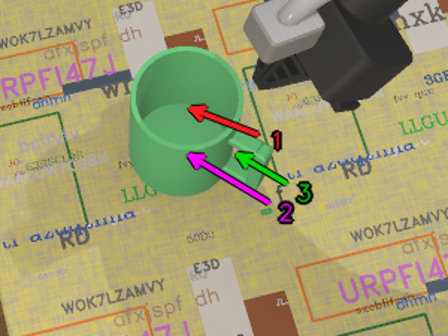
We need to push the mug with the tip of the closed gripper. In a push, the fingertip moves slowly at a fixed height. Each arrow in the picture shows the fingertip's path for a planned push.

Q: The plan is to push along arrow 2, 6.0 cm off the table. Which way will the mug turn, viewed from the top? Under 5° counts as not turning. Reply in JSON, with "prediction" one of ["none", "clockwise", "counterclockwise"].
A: {"prediction": "clockwise"}
